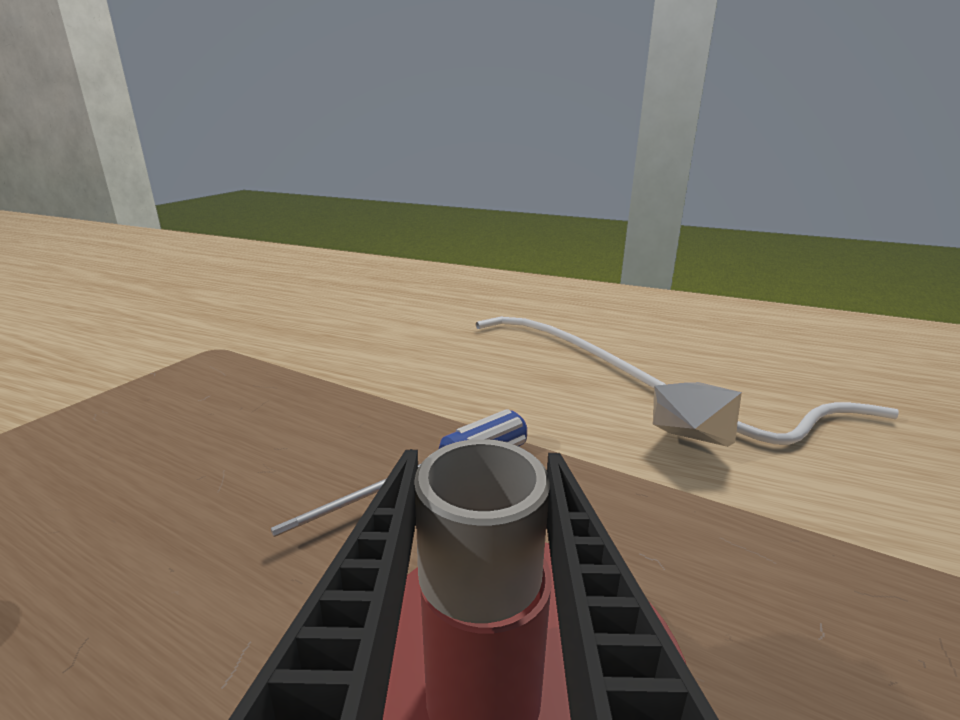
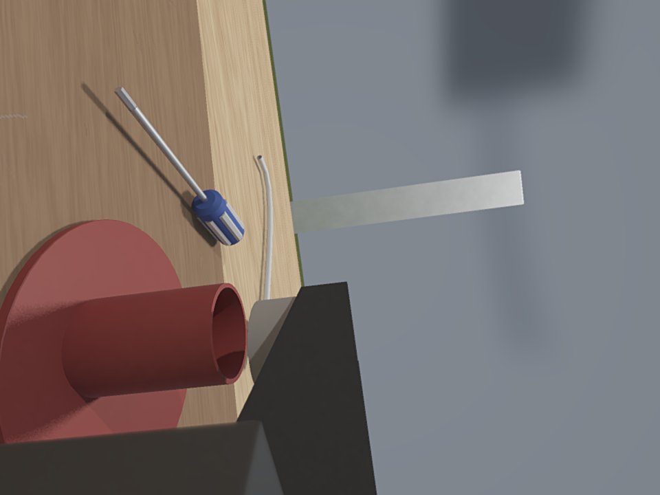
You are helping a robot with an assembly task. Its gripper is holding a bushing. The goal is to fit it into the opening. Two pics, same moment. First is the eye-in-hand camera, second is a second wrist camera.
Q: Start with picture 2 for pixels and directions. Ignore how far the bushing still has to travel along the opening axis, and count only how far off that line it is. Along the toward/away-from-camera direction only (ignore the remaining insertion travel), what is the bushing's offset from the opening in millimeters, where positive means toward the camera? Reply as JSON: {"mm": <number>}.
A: {"mm": 9.9}
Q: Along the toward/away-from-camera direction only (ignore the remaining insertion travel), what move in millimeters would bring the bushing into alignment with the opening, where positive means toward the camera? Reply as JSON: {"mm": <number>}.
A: {"mm": -9.9}
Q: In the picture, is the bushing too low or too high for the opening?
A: It's too low in the picture.
